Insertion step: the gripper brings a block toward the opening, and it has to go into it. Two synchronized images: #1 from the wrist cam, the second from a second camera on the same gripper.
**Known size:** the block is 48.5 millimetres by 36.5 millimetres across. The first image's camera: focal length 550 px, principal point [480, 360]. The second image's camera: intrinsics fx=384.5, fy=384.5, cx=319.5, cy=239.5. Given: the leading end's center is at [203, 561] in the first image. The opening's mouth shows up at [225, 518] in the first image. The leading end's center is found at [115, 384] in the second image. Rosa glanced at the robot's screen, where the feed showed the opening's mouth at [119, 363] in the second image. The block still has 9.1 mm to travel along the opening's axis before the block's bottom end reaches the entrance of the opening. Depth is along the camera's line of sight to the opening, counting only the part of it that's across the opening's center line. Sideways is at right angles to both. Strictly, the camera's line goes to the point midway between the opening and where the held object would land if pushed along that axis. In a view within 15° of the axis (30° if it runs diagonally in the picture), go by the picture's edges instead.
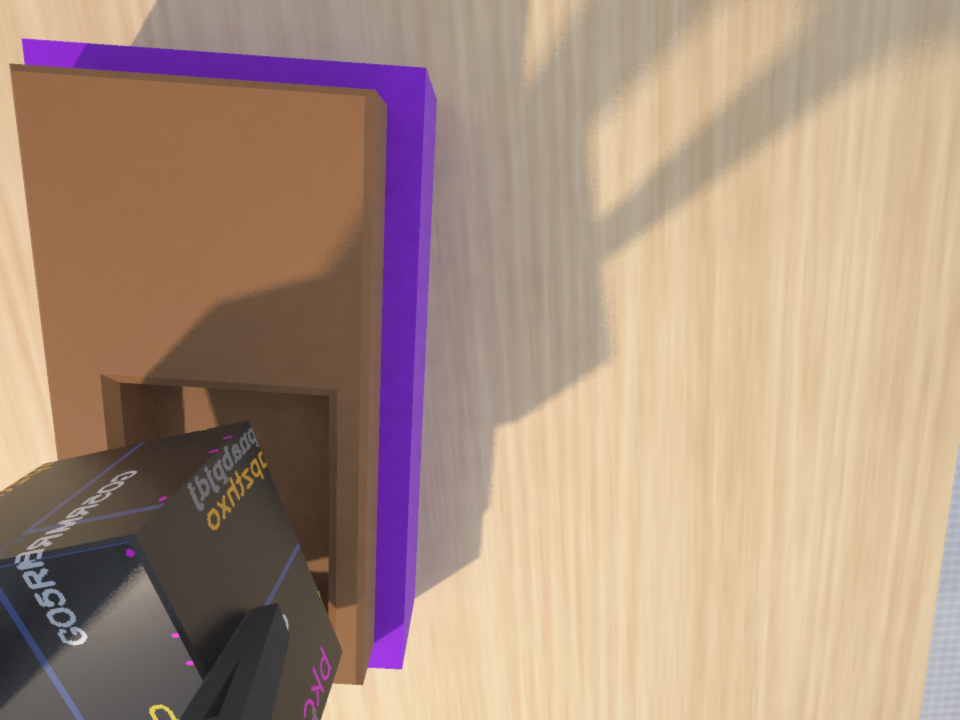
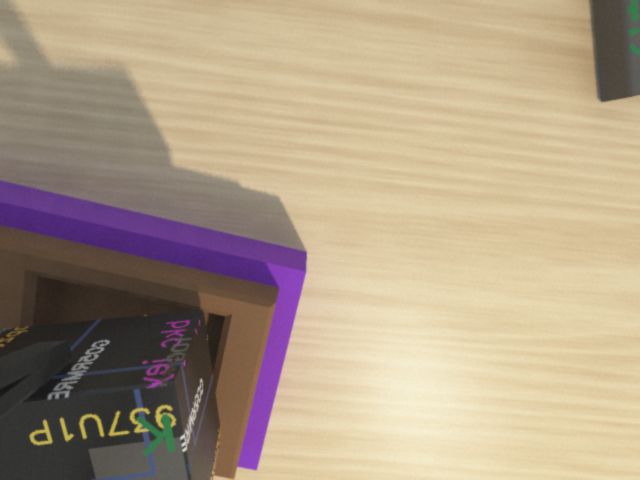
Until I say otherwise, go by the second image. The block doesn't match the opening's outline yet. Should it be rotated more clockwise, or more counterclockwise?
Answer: It should be rotated more clockwise.
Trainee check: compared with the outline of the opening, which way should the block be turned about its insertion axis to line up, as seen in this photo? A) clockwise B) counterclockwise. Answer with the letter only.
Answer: A
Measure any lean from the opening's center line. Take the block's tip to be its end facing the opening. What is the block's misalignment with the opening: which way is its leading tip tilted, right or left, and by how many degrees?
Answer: Left, 6 degrees
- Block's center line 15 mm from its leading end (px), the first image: [153, 627]
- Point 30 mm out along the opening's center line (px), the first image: [127, 629]
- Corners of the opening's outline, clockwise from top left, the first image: [112, 385], [326, 399], [325, 636], [134, 625]
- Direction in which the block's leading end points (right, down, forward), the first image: [0.03, -0.33, 0.94]
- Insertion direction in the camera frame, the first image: [0.00, -0.23, 0.97]
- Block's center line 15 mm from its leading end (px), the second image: [88, 426]
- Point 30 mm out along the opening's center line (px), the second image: [47, 441]
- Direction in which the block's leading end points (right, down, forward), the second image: [-0.12, -0.25, 0.96]
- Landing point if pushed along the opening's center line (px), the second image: [131, 365]
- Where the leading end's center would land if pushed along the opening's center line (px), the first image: [226, 533]
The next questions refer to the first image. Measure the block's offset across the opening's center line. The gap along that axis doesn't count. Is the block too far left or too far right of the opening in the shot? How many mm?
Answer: Right, 2 mm
